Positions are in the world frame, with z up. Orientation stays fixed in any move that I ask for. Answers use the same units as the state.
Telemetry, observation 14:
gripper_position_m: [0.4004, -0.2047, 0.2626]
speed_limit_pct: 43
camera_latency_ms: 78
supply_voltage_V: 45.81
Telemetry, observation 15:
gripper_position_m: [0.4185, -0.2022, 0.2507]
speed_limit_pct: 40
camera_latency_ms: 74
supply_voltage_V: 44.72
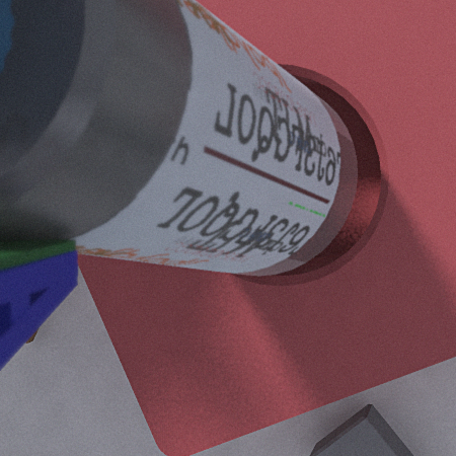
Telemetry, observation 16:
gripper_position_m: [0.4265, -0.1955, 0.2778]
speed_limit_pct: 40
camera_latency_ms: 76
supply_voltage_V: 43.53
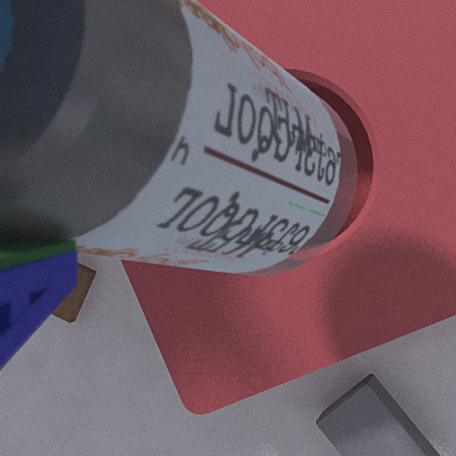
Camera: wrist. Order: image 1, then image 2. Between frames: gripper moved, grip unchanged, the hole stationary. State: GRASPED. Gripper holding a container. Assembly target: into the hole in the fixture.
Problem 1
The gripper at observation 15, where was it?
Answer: [0.4185, -0.2022, 0.2507]

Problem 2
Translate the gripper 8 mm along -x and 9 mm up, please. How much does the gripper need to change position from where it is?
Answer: [-0.0080, 0.0000, 0.0090]
